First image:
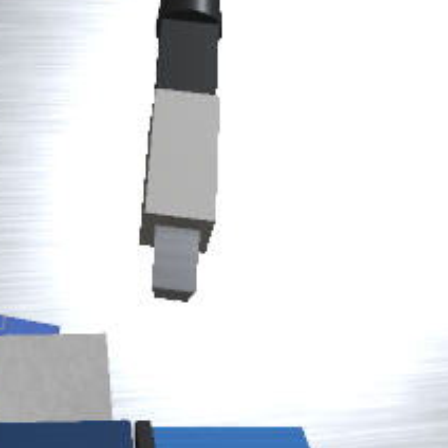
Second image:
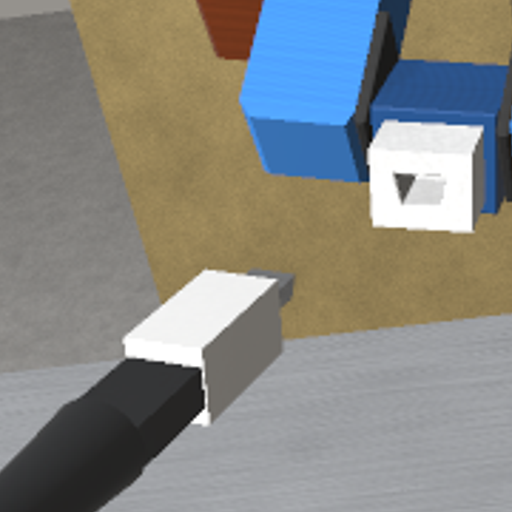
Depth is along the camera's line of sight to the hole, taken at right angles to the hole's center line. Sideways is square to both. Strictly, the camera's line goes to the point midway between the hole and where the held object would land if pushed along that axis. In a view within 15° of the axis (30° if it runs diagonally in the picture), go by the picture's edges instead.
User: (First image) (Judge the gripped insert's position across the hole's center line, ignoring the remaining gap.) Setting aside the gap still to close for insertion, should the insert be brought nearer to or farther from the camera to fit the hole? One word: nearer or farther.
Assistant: nearer
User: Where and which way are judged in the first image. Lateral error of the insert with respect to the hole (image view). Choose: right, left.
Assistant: Right
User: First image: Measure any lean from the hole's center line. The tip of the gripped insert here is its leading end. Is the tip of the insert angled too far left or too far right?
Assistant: Too far left
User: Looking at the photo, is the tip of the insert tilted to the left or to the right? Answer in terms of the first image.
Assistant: To the left.
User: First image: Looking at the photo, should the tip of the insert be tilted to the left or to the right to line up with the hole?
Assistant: To the right.
